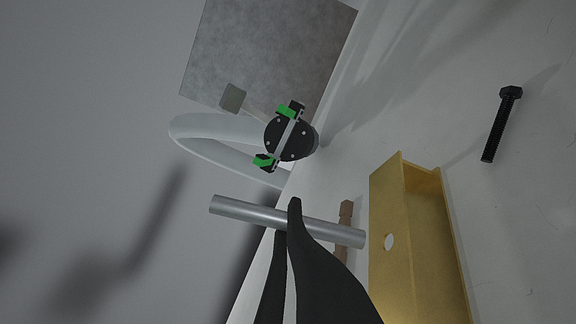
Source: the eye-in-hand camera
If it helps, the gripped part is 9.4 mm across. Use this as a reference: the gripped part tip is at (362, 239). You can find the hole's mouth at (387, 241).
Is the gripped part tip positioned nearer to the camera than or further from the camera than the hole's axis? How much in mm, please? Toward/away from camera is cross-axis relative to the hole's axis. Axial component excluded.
nearer, 6.0 mm
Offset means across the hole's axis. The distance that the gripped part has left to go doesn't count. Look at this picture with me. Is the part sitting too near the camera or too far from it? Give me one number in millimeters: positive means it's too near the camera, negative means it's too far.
+6.0 mm
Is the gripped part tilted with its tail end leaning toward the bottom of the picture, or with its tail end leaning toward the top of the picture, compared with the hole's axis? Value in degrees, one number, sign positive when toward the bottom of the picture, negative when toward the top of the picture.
6
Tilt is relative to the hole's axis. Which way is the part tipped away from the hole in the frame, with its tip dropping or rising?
rising
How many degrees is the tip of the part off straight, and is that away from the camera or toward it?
10°, toward the camera
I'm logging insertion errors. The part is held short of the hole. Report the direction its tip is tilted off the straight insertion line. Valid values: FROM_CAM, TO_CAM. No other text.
TO_CAM
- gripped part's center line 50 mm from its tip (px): (262, 215)
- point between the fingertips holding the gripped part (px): (287, 215)
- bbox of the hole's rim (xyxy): [381, 232, 393, 250]
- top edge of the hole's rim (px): (389, 232)
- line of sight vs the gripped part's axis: 71°
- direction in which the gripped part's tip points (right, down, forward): [0.97, 0.23, -0.01]
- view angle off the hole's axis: 56°
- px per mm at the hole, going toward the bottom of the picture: 2.0
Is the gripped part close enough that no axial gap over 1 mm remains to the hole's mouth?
no
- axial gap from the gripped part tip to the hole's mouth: 17.1 mm
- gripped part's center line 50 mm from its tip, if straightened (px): (265, 205)
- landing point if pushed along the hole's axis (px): (392, 250)
